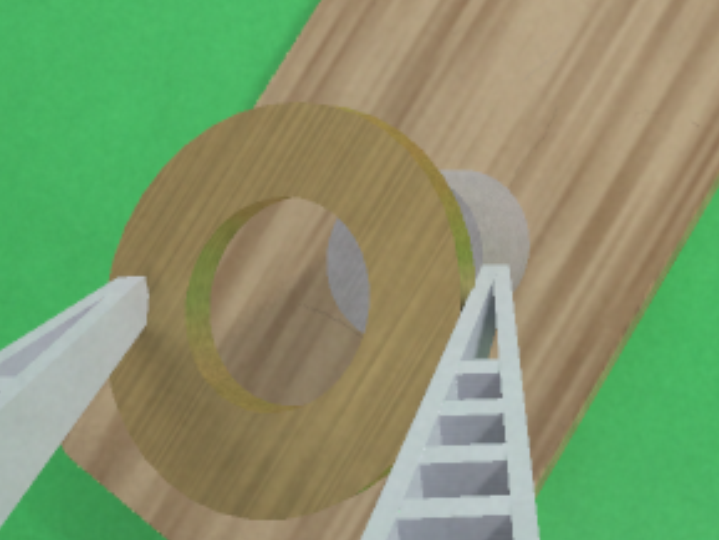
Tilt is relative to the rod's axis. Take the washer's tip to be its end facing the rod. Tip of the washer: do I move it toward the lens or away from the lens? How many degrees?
Away from the lens, 2°
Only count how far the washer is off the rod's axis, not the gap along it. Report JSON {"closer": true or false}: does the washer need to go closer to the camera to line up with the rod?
{"closer": true}
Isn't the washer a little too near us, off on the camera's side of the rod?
No
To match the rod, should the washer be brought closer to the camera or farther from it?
Closer
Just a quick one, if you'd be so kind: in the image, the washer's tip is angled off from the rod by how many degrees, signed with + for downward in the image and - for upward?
+3°
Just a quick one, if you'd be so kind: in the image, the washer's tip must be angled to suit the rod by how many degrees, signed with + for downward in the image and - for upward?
-3°
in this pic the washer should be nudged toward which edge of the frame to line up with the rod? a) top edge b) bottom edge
a
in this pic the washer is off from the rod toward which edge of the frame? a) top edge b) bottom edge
b
